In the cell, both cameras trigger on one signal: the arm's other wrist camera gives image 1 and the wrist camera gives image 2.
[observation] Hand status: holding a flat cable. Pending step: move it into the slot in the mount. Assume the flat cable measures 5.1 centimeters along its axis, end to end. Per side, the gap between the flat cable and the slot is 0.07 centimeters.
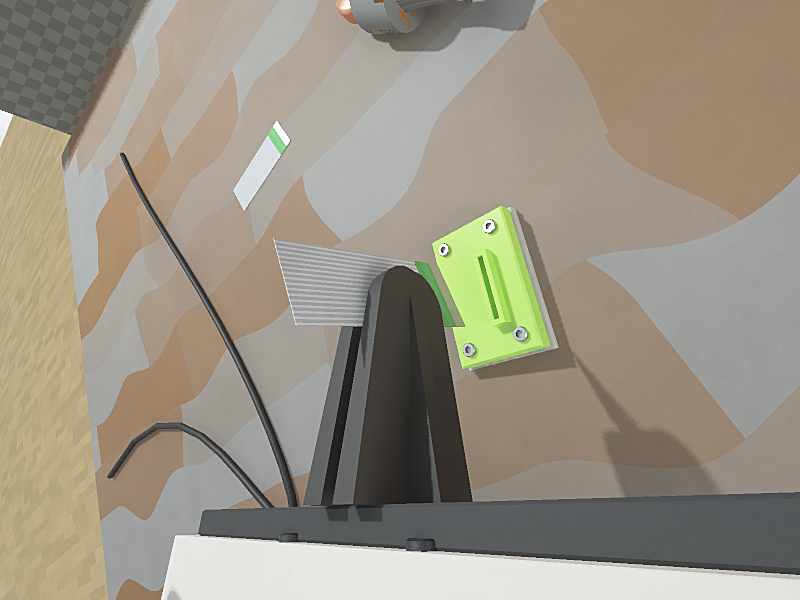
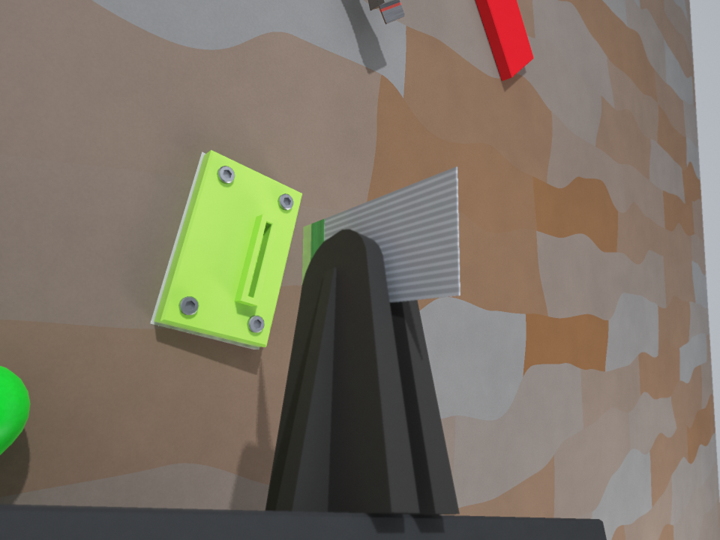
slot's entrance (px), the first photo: [487, 287]
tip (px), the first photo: [450, 294]
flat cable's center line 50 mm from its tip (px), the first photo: [289, 280]
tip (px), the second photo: [303, 268]
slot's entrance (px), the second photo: [260, 259]
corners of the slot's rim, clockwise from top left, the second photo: [266, 222], [272, 224], [254, 297], [248, 296]
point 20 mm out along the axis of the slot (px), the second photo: [298, 250]
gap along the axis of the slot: 23.6 mm
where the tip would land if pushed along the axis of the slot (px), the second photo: [258, 276]
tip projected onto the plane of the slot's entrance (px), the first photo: [493, 300]
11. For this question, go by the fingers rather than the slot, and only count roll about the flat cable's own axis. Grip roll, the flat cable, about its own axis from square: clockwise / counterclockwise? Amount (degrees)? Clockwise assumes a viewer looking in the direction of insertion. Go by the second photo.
counterclockwise, 12°
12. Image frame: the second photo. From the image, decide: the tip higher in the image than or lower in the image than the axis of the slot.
lower
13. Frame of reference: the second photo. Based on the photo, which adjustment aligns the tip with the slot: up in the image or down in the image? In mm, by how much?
up, 4.6 mm
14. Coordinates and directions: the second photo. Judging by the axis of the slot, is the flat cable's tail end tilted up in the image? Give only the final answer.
yes
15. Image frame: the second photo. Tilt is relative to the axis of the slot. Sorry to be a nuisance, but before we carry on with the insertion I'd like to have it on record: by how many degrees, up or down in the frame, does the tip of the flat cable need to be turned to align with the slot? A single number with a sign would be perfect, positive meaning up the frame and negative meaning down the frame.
+2°
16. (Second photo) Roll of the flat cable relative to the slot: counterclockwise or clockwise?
counterclockwise
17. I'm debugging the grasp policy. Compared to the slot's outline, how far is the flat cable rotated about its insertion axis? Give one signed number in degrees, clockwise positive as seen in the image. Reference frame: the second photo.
-12°
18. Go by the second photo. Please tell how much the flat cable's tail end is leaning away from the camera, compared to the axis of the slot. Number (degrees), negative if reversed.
-4
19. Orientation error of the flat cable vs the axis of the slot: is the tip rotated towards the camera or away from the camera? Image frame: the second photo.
away
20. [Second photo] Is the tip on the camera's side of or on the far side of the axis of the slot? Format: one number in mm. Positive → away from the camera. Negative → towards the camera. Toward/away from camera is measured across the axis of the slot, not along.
-1.9
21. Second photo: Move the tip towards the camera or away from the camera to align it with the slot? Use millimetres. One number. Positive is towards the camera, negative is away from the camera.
-1.9
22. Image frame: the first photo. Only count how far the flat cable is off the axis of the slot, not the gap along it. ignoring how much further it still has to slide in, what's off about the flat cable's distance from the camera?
it's too close
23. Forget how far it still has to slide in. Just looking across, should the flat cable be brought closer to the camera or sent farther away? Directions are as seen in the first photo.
farther away
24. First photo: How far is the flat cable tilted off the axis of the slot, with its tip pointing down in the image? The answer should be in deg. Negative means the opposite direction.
-2
